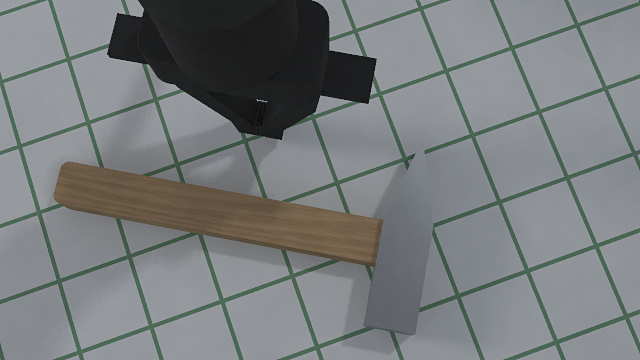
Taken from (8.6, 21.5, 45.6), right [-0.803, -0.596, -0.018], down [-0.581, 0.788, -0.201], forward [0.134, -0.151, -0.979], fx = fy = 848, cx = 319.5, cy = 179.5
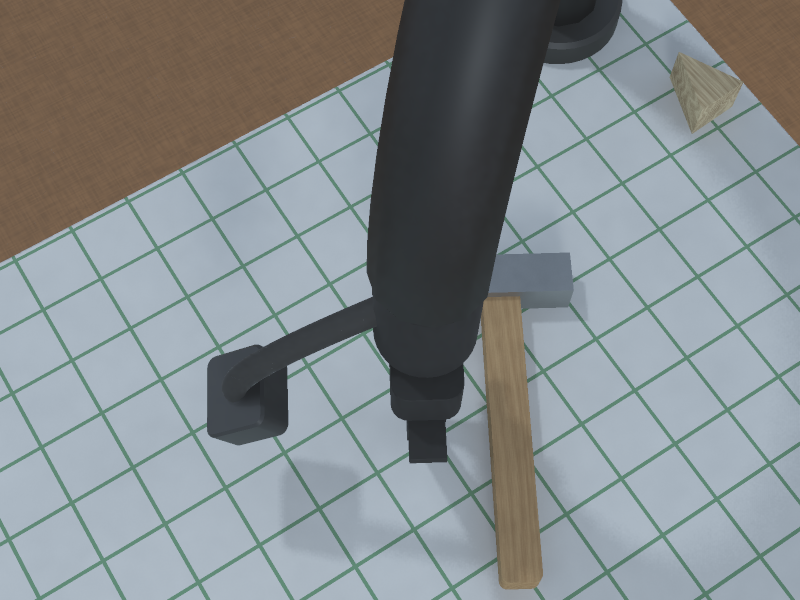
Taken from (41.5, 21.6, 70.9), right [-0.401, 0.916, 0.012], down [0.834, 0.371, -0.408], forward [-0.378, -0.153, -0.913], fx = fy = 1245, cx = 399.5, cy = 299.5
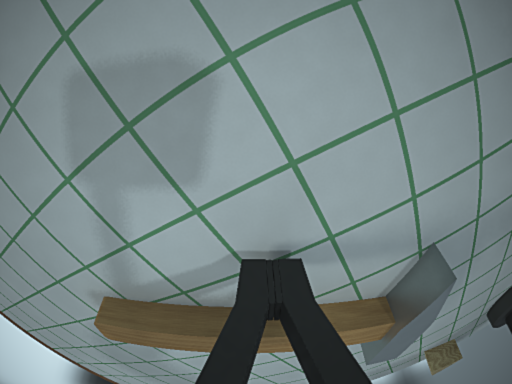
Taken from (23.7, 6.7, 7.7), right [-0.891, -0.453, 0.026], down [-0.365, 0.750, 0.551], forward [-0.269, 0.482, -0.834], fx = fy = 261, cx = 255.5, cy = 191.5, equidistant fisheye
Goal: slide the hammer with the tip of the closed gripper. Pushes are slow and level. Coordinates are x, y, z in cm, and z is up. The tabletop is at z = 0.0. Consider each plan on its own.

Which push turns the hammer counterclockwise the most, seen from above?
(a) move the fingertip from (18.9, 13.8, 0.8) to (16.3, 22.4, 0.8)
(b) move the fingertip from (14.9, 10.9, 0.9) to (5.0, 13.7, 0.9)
(a)

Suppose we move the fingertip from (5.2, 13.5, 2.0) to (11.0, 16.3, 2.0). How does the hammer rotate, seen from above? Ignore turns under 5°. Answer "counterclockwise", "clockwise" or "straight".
straight

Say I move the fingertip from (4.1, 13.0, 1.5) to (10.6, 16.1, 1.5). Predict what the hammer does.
It slides along with almost no turn.

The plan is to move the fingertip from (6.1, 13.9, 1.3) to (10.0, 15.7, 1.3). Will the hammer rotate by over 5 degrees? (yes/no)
no

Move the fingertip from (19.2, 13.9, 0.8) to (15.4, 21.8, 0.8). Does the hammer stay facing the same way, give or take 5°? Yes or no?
No

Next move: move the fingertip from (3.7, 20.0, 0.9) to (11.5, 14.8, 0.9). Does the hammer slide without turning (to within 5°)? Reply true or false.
true

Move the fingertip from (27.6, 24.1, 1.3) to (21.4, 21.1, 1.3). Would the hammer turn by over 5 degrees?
No.

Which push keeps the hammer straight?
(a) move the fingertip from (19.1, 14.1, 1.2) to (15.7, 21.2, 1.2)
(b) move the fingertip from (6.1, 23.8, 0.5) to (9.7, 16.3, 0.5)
(b)

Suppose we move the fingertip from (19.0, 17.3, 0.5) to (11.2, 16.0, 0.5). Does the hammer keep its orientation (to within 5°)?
No

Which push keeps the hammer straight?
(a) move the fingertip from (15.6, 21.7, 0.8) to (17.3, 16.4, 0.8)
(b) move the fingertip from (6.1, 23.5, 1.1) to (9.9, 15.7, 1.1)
(b)
